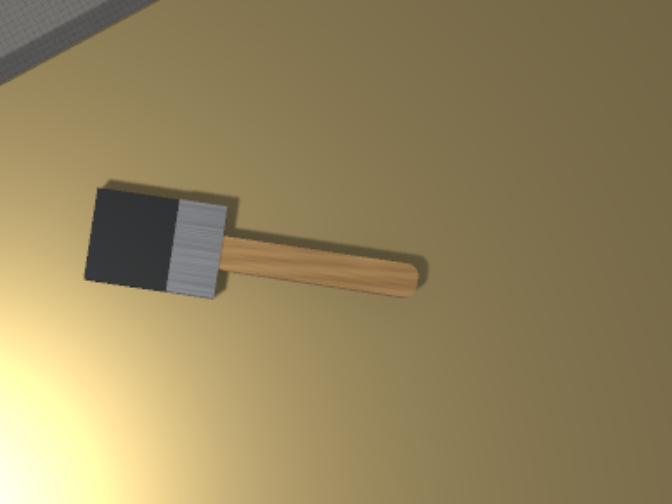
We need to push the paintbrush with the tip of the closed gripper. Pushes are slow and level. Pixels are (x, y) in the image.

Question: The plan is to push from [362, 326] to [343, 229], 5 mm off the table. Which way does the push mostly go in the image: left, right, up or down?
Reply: up

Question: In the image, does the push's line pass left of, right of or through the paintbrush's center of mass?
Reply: Right of it

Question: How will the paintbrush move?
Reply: It slides, and turns counterclockwise by about 20° (seen from above).
